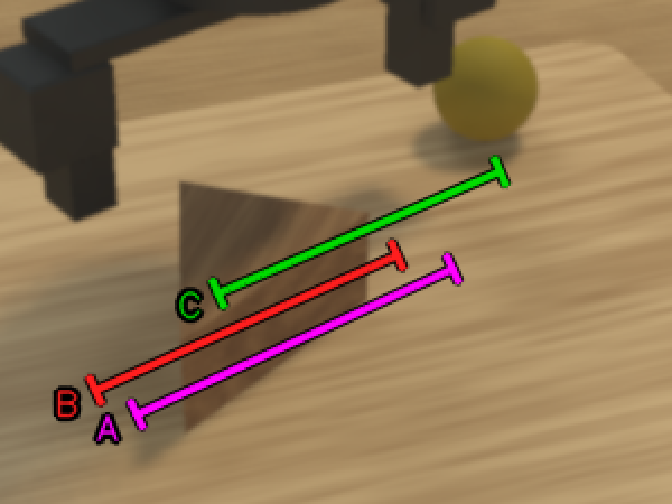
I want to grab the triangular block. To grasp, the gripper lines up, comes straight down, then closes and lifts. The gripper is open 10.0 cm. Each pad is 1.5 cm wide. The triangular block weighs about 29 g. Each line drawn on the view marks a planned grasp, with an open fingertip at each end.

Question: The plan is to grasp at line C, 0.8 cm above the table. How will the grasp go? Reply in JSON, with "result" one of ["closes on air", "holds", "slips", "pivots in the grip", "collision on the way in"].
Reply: {"result": "collision on the way in"}
